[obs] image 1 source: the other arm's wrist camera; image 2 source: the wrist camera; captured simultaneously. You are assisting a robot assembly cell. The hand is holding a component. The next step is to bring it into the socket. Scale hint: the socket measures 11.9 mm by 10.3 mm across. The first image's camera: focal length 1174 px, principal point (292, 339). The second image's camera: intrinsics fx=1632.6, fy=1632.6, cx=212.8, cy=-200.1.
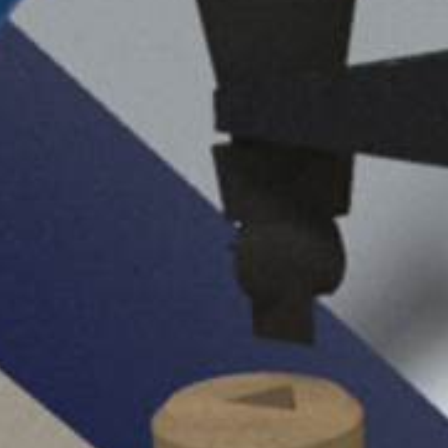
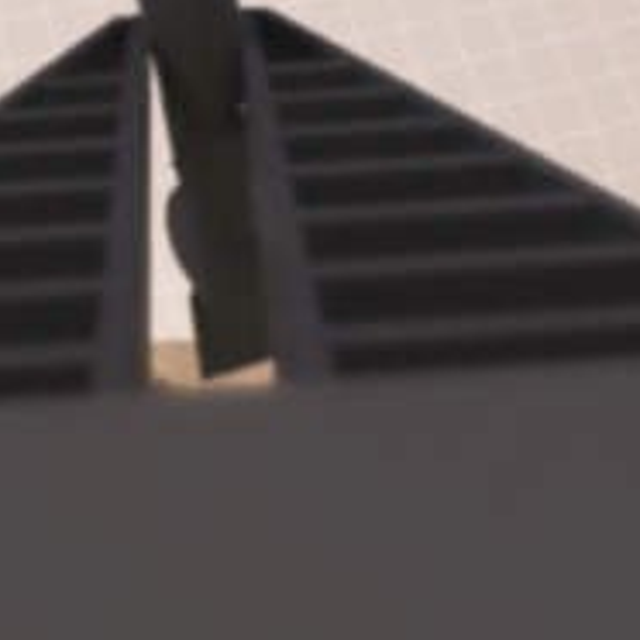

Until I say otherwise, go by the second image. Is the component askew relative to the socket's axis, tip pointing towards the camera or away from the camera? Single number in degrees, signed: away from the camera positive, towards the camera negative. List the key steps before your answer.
Tip at (238, 355)
30 mm back along its center line: (198, 78)
If it were straight, that would be at (222, 73)
The difference has a component of 2.2 px towards the camera
At about 3.93 px/mm, that's 2.2 / 3.93 = 0.6 mm
Its rear end leans asin(0.6 / 30) = 1° that way, so its tip points away from the camera
Answer: 1

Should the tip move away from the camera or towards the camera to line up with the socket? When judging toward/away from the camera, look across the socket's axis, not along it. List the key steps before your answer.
The second image: tip at (238, 355), socket at (179, 408)
The first image: tip at (293, 335), socket at (267, 397)
Let g be the gap along the axis, d the offset away from the second image's camera, and s the offset to the right in the second image
s ≈ 6.3 mm
In the second image it looks 4.6 mm out along the axis: 0.84 g + 0.54 d - 0.01 s = 4.6
In the first image it looks 4.0 mm across the axis (right is positive): -0.96 d + 0.28 s = 4.0
Solving: g = 7.0 mm, d = -2.3 mm
Answer: away

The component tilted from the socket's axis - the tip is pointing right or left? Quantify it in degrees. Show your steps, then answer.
Tip at (238, 355)
30 mm back along its center line: (198, 78)
If it were straight, that would be at (222, 73)
The difference has a component of 25.0 px left
At about 10.41 px/mm, that's 25.0 / 10.41 = 2.4 mm
Its rear end leans asin(2.4 / 30) = 5° that way, so its tip points right
Answer: right, 5°
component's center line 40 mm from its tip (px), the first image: (278, 39)
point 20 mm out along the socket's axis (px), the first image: (260, 252)
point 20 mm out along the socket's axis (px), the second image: (167, 229)
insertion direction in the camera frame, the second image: [0.05, 0.98, 0.21]
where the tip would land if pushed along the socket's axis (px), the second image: (241, 417)
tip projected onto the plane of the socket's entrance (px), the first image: (295, 383)
